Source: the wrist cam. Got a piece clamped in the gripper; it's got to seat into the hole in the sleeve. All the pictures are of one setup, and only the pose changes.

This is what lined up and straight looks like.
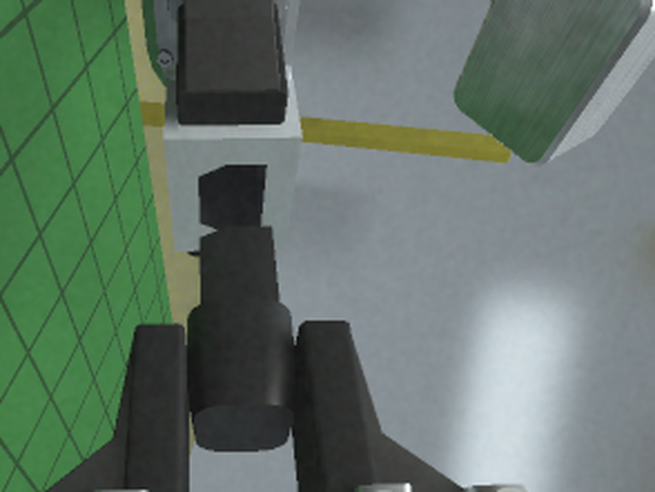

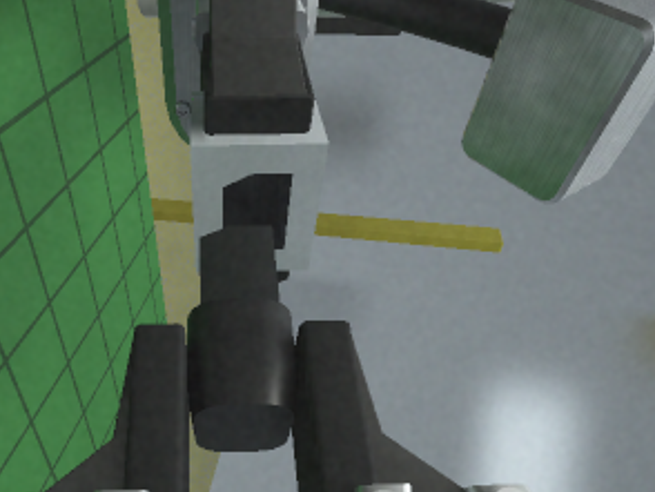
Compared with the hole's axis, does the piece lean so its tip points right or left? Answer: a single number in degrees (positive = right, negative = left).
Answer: 1
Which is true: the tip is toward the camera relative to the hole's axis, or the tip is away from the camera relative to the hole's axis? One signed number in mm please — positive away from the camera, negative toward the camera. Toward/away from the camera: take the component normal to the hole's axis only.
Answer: 1.0
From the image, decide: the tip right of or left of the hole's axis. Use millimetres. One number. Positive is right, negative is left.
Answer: -4.9
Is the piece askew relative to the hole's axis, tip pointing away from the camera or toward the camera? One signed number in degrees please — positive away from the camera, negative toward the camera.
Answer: -9
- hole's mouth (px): [255, 214]
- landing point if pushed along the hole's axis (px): [231, 221]

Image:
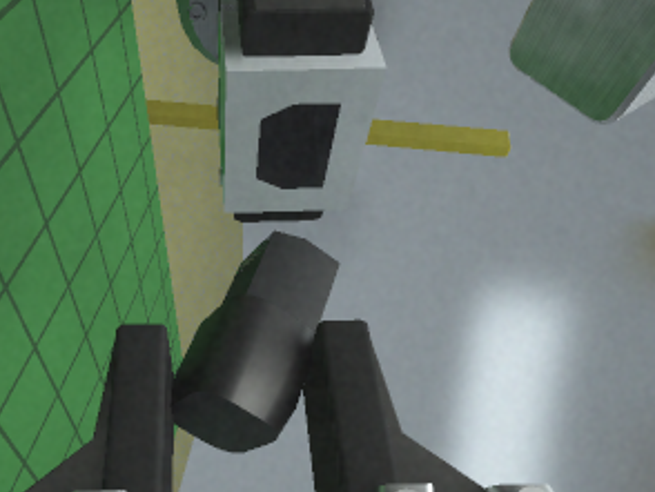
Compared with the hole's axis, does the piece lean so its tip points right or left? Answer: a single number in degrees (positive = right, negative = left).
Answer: 22
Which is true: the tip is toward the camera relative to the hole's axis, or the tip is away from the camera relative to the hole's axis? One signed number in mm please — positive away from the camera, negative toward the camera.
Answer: 13.9
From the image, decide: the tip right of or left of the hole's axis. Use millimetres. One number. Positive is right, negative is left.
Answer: -4.8
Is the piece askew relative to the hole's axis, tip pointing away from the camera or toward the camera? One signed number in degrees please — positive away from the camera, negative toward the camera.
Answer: 6
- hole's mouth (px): [294, 149]
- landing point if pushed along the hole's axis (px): [277, 210]
